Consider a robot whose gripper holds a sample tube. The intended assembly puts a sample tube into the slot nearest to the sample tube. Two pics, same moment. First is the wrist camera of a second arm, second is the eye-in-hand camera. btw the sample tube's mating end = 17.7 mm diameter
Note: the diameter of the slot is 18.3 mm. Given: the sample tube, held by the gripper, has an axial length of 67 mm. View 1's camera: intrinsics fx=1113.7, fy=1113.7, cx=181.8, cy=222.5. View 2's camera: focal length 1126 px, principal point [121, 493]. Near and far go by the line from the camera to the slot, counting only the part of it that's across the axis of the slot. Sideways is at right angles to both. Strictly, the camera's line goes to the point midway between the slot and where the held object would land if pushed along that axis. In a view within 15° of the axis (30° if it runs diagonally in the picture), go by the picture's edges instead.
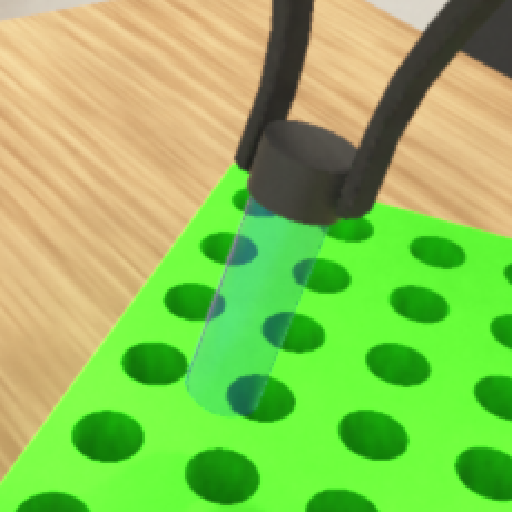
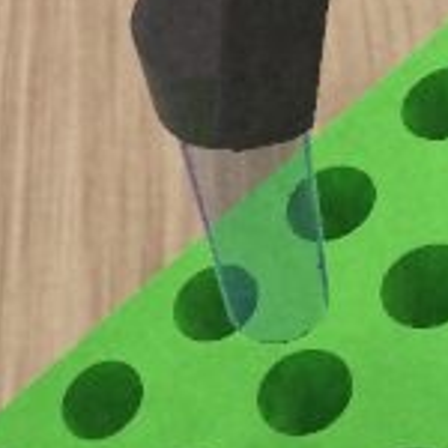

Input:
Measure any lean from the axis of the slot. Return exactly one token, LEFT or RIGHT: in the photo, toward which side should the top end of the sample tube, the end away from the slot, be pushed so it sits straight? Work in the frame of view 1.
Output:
LEFT

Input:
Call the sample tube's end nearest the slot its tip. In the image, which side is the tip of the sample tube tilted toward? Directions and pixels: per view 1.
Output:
Left

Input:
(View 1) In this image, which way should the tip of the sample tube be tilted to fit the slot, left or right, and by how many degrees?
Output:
Right, 10 degrees

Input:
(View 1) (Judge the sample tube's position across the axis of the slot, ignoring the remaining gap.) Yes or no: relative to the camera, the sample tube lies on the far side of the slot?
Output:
Yes

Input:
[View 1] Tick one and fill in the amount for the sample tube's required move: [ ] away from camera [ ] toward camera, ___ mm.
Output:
Toward camera, 5.9 mm

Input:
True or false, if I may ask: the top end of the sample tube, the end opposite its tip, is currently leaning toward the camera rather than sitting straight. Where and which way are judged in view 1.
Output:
False

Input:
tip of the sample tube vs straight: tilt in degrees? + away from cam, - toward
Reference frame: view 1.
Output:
-5°

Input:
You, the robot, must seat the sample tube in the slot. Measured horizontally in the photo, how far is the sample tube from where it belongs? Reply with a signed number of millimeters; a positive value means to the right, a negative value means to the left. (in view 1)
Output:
-3.2 mm
